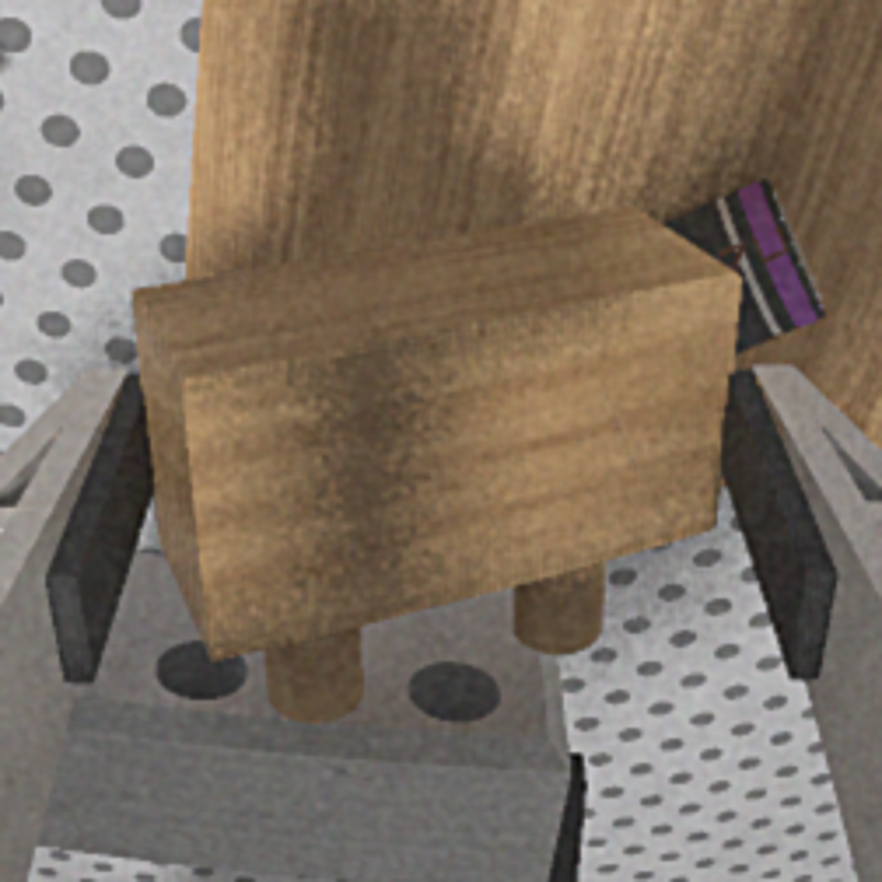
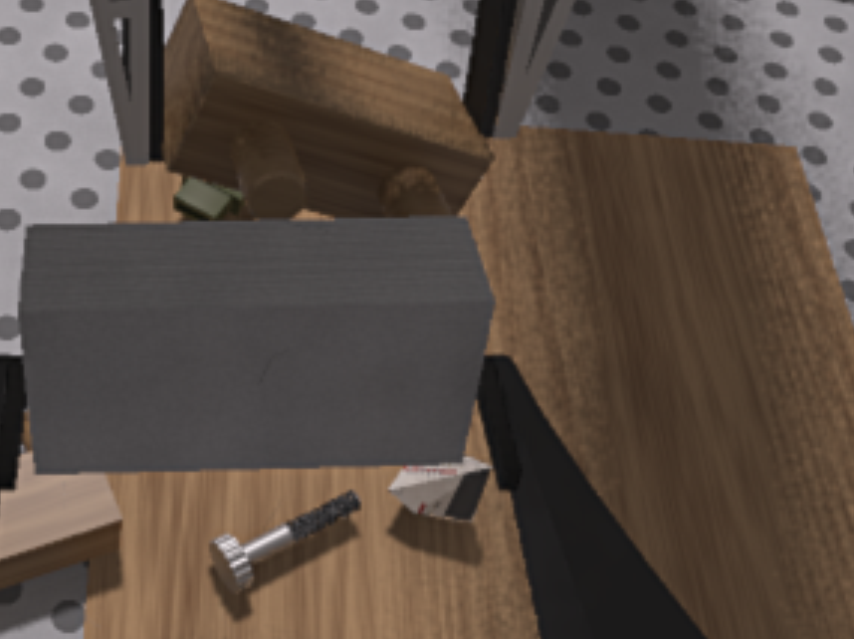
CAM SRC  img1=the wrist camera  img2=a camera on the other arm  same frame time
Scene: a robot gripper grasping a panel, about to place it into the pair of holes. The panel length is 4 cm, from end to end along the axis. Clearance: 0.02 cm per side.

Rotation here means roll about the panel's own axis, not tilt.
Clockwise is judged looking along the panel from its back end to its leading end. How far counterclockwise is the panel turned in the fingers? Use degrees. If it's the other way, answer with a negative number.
+23
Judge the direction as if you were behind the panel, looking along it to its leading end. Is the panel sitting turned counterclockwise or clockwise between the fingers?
Counterclockwise
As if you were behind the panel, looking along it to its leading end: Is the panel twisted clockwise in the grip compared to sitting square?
No
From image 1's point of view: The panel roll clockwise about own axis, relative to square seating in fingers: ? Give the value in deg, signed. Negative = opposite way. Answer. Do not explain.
-23
